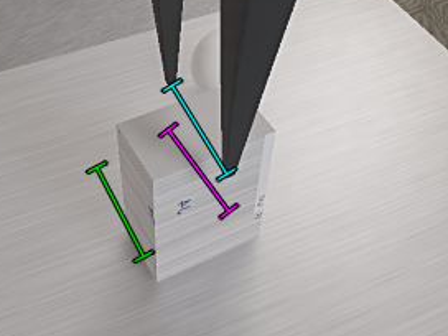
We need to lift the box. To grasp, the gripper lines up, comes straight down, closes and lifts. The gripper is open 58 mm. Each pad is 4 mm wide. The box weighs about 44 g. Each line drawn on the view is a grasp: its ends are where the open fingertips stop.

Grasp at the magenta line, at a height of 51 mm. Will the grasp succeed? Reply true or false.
true
